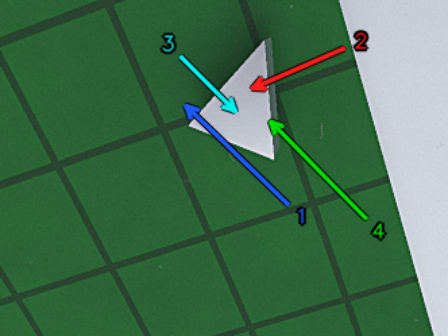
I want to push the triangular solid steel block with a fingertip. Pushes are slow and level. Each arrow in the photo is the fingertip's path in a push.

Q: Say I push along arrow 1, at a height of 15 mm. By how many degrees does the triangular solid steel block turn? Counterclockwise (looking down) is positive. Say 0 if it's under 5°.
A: -20
